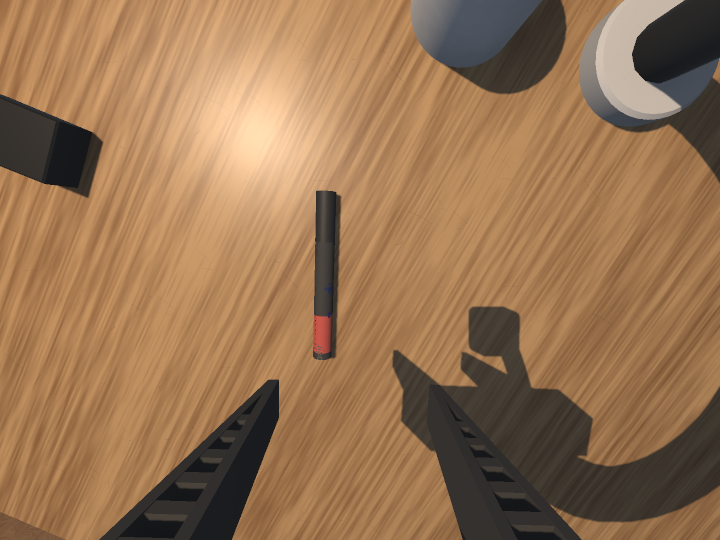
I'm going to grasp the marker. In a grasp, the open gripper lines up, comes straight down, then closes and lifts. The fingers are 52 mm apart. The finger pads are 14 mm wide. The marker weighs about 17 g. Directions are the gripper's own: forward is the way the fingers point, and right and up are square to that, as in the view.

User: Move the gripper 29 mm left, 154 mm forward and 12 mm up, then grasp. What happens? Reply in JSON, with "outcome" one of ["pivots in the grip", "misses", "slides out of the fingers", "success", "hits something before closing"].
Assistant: {"outcome": "success"}

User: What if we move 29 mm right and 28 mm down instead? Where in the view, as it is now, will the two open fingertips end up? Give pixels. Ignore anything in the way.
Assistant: [358, 472] and [500, 476]

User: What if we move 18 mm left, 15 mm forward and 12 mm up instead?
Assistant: [241, 345] and [374, 350]

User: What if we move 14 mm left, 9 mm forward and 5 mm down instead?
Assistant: [249, 396] and [385, 401]

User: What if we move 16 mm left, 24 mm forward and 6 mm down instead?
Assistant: [255, 376] and [376, 380]
